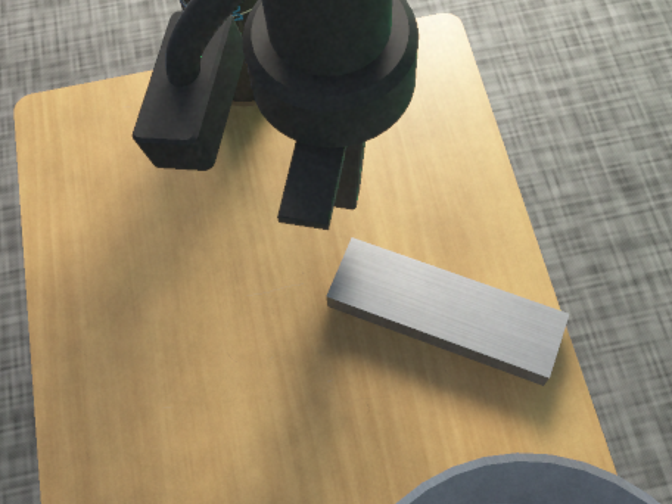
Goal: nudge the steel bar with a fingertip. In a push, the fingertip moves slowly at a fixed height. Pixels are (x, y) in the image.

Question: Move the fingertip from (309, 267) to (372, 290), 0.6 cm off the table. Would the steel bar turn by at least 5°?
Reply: No
